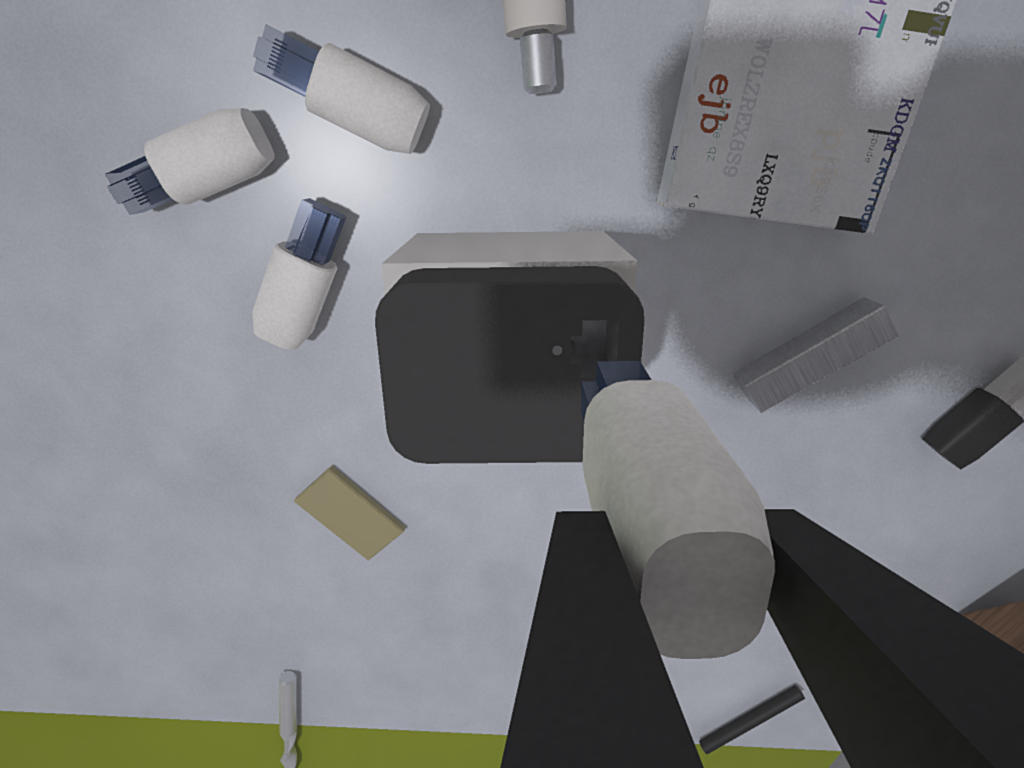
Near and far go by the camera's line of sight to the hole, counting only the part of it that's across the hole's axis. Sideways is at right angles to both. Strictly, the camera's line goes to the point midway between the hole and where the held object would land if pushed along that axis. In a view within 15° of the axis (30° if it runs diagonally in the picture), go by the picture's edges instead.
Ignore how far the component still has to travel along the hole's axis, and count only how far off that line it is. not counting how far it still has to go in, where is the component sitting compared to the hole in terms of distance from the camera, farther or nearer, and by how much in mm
nearer, 2.4 mm
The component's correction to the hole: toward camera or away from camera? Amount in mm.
Away from camera, 2.4 mm.
